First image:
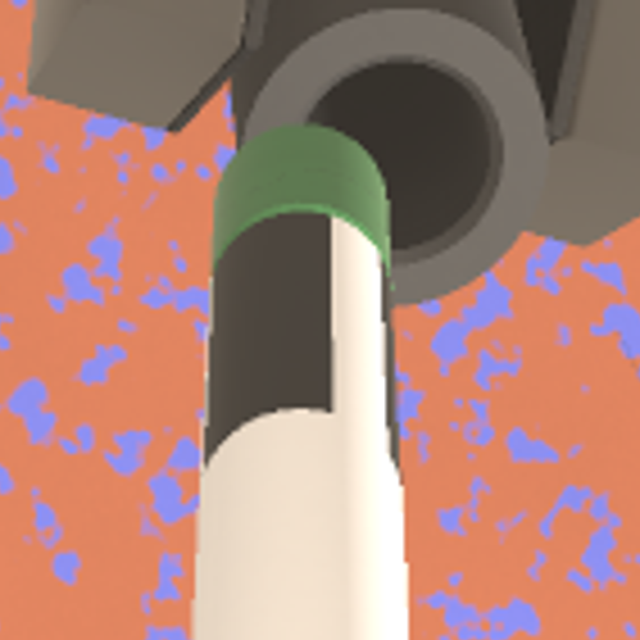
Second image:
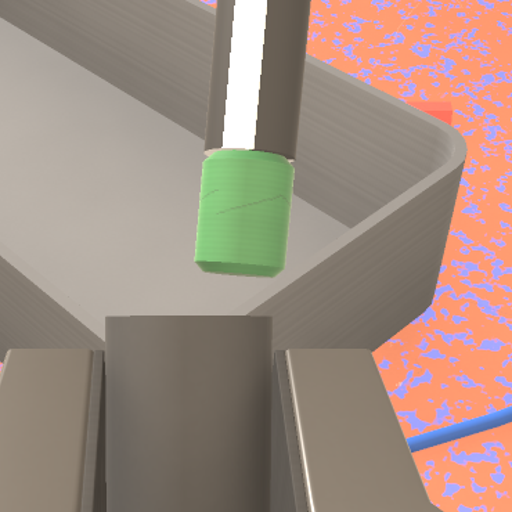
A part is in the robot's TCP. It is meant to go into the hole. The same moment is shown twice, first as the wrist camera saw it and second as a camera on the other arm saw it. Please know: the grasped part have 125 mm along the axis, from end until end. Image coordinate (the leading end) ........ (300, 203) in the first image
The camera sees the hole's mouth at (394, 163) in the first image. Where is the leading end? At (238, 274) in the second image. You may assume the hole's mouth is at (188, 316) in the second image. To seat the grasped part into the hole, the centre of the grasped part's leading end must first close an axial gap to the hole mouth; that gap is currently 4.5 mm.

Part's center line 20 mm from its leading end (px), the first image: (300, 364)
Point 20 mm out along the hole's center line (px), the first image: (428, 337)
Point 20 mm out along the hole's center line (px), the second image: (189, 124)
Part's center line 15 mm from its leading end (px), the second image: (251, 131)
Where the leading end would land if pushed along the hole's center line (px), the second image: (238, 316)
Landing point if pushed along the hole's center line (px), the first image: (294, 166)
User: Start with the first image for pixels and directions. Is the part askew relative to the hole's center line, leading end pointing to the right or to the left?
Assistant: Right
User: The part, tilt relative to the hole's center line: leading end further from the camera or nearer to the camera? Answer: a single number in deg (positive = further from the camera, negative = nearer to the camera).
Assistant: 4
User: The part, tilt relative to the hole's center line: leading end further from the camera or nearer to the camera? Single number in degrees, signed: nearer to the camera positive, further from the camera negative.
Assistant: -4
